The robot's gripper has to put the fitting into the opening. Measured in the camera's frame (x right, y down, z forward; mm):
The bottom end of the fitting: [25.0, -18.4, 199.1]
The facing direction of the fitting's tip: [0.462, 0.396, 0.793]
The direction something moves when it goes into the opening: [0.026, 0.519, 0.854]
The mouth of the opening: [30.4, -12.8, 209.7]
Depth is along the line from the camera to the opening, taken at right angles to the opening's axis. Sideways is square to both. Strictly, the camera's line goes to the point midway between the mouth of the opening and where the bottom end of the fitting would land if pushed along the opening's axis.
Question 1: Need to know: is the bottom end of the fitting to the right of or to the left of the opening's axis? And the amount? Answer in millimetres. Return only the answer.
4.8 mm left

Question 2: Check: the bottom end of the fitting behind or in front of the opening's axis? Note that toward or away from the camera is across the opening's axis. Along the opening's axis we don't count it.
in front

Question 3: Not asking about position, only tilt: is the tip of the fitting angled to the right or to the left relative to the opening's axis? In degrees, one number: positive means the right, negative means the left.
25

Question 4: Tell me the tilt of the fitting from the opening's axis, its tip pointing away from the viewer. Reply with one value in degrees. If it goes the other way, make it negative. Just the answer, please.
10
